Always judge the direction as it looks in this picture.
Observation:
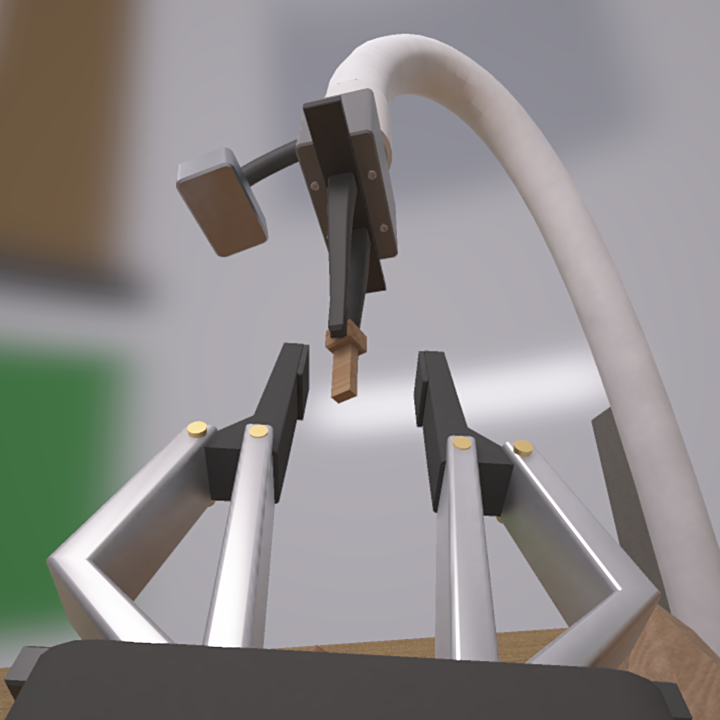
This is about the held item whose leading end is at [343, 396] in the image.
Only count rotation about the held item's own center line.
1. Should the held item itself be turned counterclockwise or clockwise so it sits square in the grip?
clockwise
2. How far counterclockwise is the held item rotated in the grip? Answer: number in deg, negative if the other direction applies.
22
